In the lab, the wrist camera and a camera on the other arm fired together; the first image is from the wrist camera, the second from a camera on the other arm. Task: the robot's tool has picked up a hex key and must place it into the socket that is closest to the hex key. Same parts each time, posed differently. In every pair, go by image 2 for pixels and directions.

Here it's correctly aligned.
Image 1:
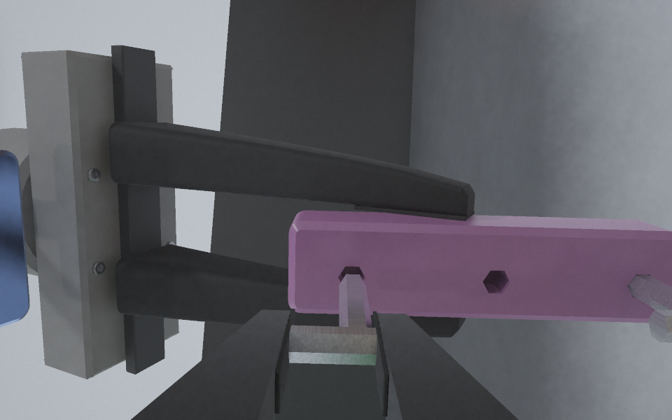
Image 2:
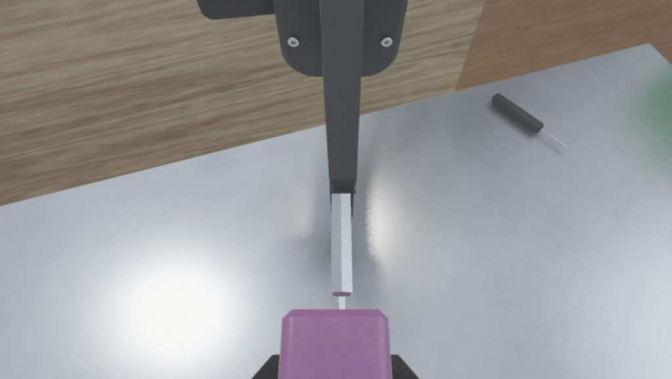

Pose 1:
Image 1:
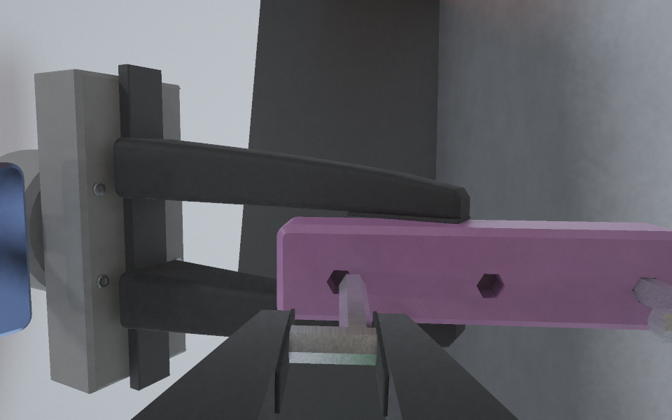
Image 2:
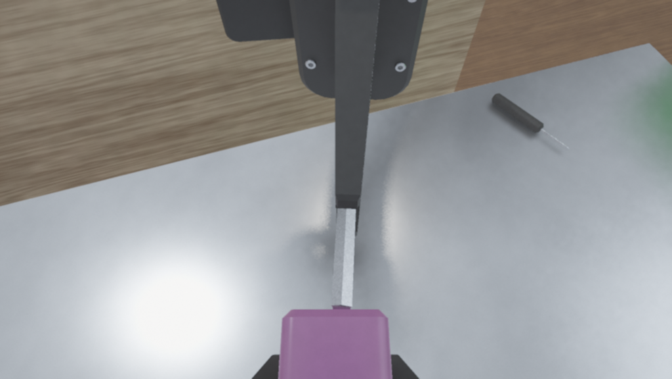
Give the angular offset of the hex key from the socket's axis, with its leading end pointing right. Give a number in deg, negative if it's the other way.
-4

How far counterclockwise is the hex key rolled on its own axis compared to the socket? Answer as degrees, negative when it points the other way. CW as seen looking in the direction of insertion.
-1

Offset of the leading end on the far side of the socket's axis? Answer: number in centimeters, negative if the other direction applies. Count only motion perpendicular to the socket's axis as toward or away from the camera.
0.3
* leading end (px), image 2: [341, 308]
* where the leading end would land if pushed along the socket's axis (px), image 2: [341, 318]

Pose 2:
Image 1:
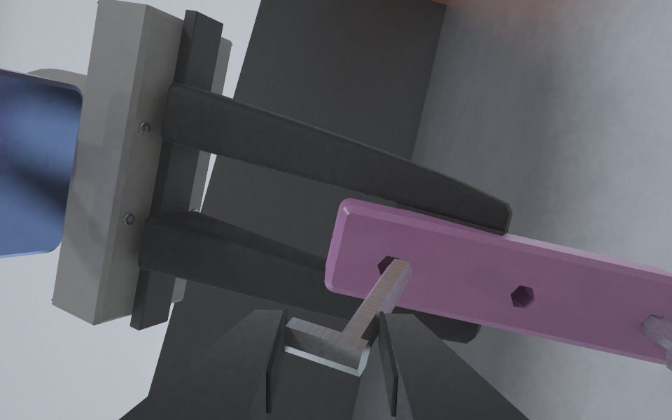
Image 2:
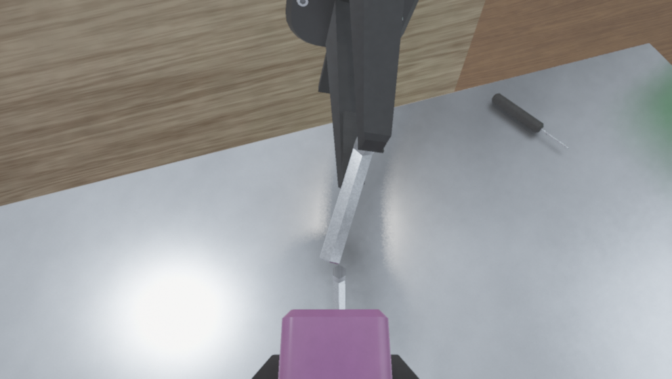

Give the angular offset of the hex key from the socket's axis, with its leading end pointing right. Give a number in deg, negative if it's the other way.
-17

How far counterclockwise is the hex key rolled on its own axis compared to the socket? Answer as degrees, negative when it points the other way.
6

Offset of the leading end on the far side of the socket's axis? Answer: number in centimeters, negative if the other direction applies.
0.0
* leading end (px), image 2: [329, 261]
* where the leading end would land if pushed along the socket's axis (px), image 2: [328, 317]
